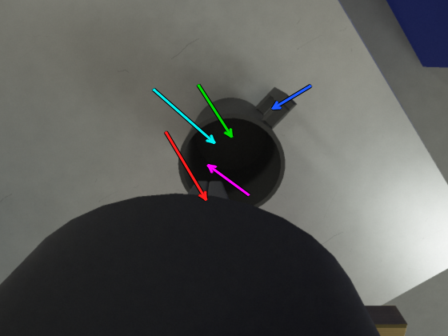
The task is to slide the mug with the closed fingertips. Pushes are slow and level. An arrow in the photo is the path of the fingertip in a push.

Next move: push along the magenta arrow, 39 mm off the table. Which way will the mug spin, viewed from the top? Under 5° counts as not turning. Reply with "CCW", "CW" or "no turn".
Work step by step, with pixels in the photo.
The push goes from (248, 194) to (208, 165).
In the photo, it goes mostly left.
The center of mass is at (235, 142).
The push's line passes below the center of mass.
Pushing left, below the center of mass, turns it clockwise.
Answer: CW
